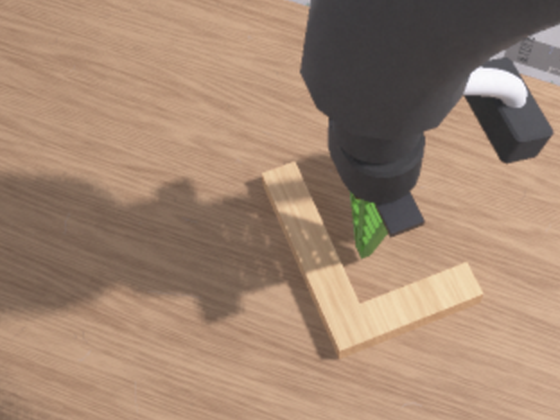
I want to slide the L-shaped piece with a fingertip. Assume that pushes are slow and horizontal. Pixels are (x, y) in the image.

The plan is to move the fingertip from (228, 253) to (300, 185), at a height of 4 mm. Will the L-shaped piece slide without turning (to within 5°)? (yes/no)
no
